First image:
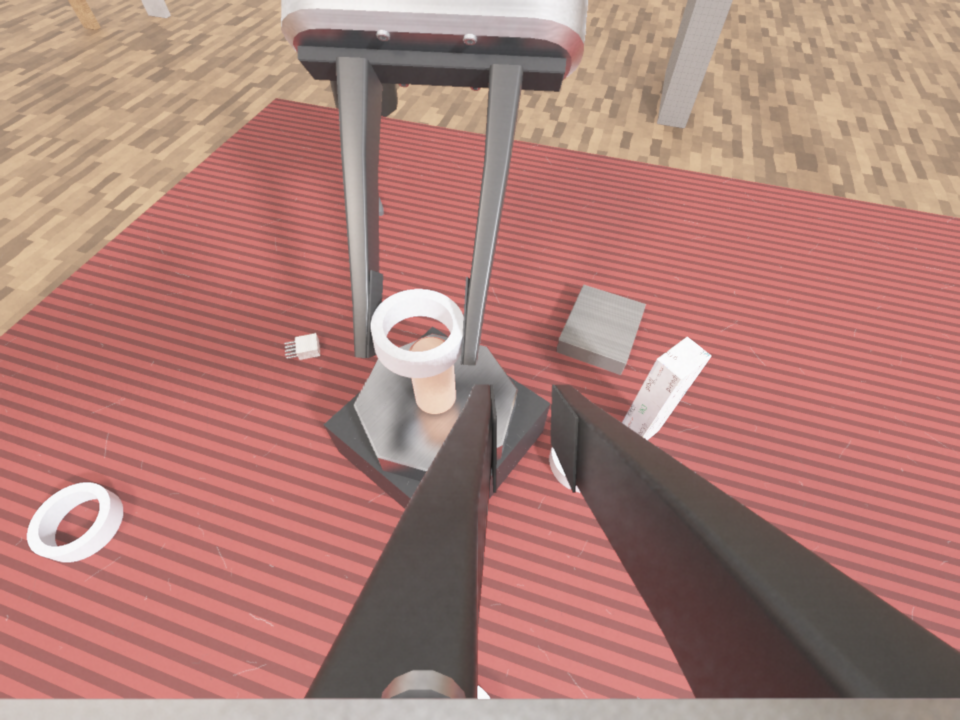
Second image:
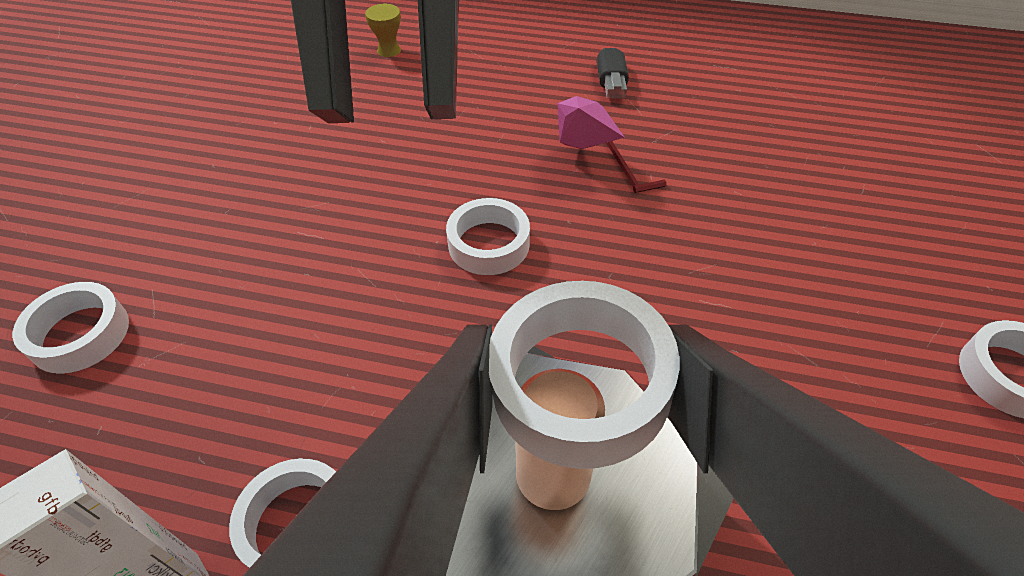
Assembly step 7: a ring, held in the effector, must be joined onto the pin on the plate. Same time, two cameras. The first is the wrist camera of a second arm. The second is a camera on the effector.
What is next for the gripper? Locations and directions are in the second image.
Swing the ring's tail end 3.4° to the right, pivoting on its bottom. Move the ring 4.3 mm to the left. Then slide it straight on.

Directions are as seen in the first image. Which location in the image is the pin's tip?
[430, 352]

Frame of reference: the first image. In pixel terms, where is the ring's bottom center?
[419, 341]

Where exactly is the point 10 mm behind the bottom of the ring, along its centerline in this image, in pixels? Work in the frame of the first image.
[418, 327]

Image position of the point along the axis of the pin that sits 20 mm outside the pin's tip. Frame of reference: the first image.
[426, 325]

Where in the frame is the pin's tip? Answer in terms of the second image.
[560, 402]

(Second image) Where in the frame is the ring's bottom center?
[581, 384]

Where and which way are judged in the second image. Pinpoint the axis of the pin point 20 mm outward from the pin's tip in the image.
[565, 357]

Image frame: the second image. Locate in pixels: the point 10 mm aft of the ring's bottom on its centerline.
[581, 361]

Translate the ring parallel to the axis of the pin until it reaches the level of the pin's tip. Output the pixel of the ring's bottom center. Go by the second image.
[578, 402]

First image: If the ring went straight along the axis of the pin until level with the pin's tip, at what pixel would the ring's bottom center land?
[420, 351]
